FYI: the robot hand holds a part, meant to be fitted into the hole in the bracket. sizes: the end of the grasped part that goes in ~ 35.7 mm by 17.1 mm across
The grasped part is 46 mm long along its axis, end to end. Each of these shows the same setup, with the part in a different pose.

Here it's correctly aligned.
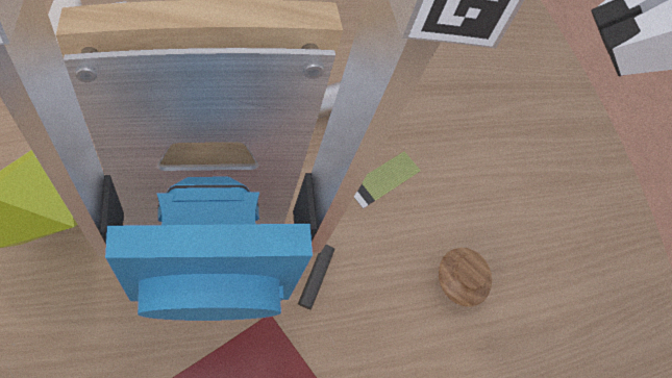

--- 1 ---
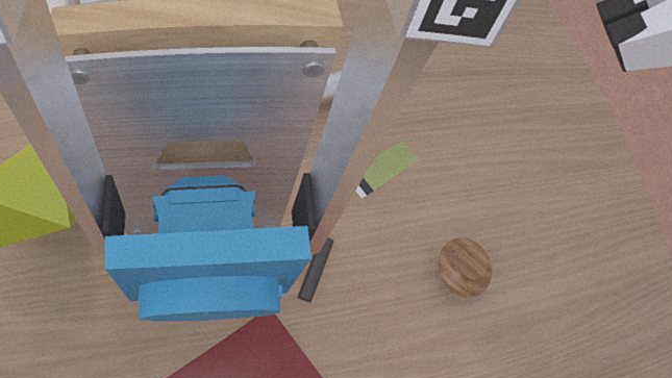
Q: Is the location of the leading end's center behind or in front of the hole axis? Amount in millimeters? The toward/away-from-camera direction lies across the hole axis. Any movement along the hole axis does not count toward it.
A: 1.9 mm behind
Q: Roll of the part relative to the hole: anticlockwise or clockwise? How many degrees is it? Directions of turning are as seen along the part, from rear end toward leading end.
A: 0°
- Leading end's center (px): [203, 183]
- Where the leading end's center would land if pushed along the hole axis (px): [202, 157]
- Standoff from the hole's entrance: 10.0 mm

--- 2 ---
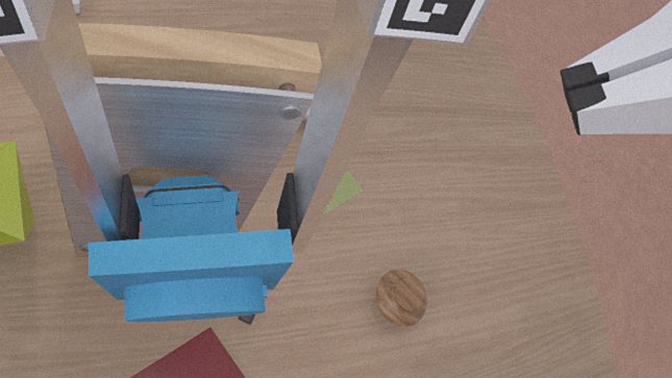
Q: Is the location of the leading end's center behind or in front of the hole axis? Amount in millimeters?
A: 4.6 mm in front
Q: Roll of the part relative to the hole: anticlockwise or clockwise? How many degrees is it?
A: 9° anticlockwise
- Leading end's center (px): [186, 182]
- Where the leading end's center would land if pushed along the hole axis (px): [186, 175]
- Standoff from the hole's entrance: 3.0 mm

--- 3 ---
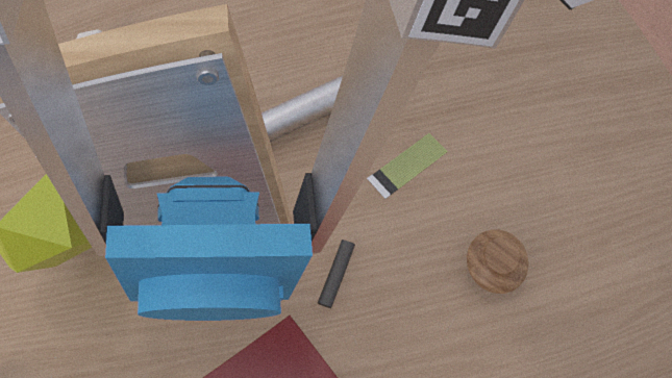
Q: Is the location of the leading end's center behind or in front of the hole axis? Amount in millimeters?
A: 10.7 mm in front
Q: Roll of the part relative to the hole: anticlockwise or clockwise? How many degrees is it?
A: 15° clockwise
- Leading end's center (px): [208, 184]
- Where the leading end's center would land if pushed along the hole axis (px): [207, 156]
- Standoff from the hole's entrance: 11.2 mm

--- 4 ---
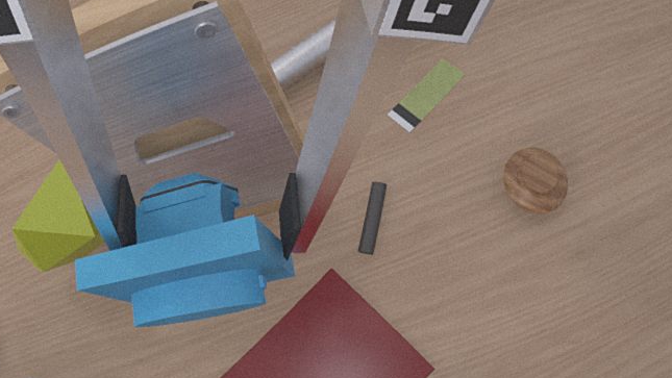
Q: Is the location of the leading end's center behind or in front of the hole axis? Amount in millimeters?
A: 3.3 mm behind
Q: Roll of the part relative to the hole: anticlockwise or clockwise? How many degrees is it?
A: 0°
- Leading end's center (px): [180, 183]
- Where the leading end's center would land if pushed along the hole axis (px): [175, 144]
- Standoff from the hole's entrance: 15.6 mm

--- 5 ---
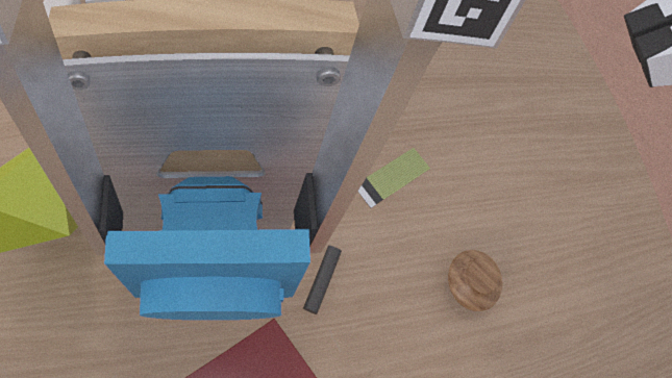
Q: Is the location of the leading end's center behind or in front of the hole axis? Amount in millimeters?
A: 8.2 mm behind
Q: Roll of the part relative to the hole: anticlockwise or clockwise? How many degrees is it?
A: 3° anticlockwise
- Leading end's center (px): [210, 183]
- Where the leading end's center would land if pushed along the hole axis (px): [210, 175]
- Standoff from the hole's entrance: 3.0 mm

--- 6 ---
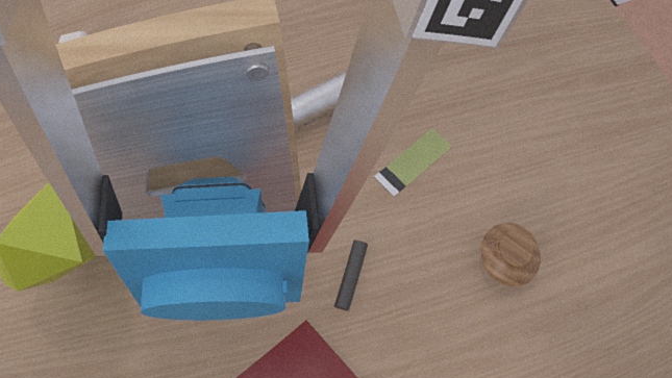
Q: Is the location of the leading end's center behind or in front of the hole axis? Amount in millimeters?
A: 3.0 mm behind
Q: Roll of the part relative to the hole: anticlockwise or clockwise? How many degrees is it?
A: 6° clockwise
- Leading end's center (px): [212, 186]
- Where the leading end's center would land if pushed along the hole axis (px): [211, 178]
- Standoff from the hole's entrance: 3.3 mm

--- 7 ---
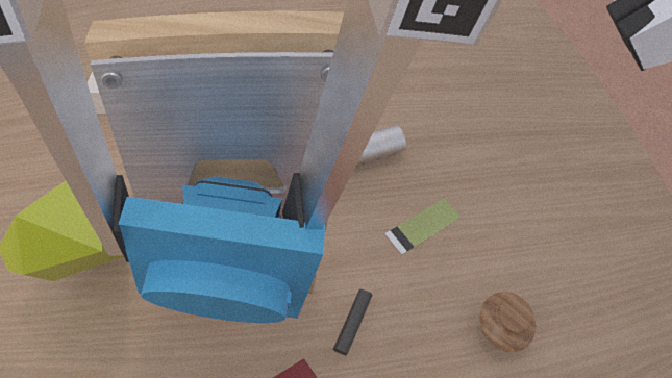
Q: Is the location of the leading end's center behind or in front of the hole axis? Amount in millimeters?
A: 0.1 mm behind
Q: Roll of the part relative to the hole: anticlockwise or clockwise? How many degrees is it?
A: 5° clockwise
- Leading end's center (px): [234, 188]
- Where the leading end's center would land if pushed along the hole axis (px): [234, 177]
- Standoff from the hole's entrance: 5.0 mm
